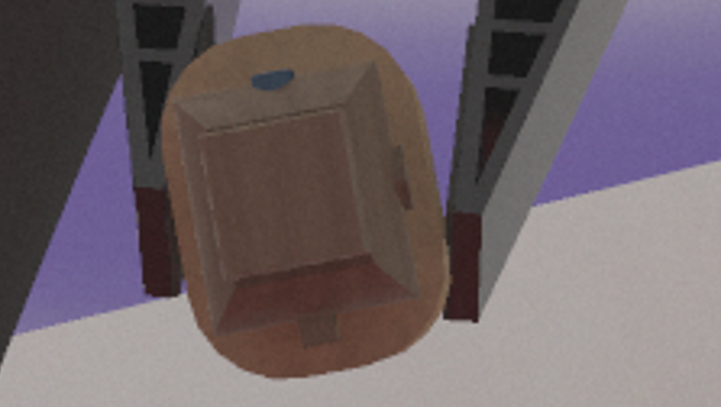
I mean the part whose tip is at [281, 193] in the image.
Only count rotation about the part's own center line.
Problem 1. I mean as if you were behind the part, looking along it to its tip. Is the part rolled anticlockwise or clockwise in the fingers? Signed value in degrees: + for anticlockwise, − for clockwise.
-15
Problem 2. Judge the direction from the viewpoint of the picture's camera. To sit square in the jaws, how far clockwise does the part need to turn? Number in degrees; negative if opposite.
15
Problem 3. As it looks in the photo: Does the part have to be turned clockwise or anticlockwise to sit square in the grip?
clockwise
